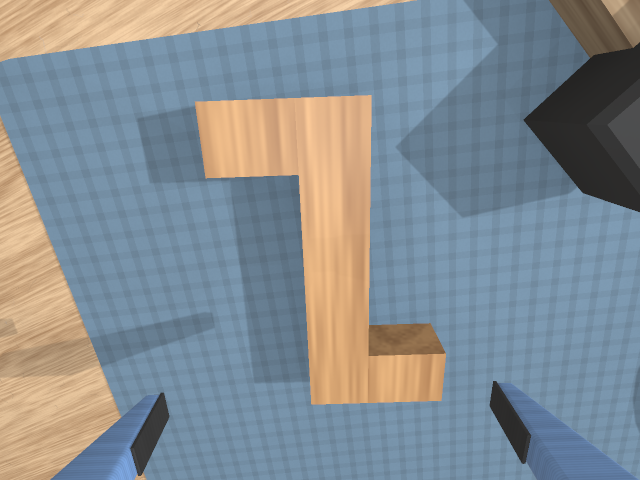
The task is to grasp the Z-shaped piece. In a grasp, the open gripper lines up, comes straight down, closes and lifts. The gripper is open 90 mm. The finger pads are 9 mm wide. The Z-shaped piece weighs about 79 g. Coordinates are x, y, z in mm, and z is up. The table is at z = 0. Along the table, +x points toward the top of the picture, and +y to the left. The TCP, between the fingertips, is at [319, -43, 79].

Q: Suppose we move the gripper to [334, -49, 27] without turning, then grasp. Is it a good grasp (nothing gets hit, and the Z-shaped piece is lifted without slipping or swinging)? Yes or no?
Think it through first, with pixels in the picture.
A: Open fingertips: [226, 274] and [452, 266]
Their height above the table: 27 mm
Way in: clear.
Between the pads: nothing. They close 2 mm short of it.
Answer: No

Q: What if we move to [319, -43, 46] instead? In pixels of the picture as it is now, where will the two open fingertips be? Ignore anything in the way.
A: [202, 333] and [450, 324]

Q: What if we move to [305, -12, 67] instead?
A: [90, 409] and [369, 399]

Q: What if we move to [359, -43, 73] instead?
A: [154, 263] and [505, 250]
